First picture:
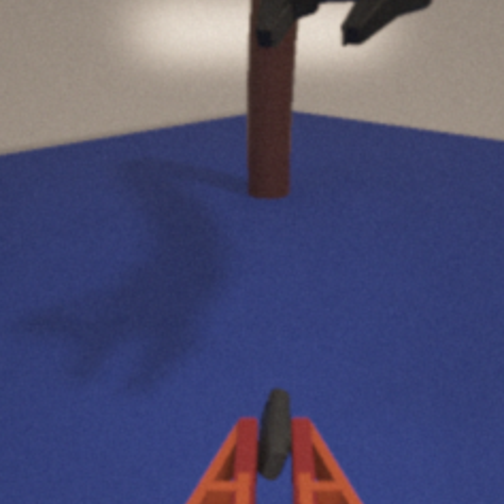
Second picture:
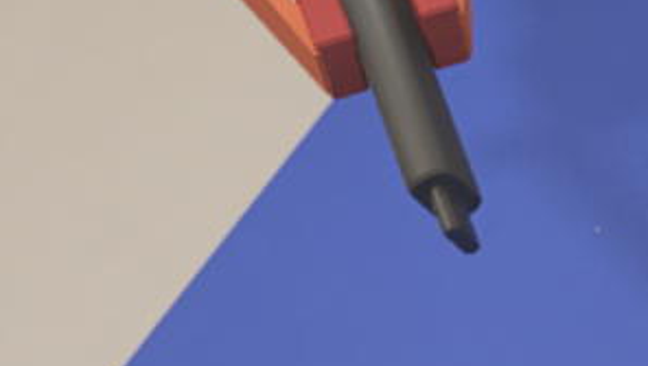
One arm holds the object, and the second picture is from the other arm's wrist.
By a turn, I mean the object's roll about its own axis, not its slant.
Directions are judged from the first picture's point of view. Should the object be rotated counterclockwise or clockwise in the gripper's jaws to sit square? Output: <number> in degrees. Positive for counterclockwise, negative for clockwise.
19
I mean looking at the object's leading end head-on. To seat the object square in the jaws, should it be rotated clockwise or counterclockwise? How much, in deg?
19 degrees clockwise
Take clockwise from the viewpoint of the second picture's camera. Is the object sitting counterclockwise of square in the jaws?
yes
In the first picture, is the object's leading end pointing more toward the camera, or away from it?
away
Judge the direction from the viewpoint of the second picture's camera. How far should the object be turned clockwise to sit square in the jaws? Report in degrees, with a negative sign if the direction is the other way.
19
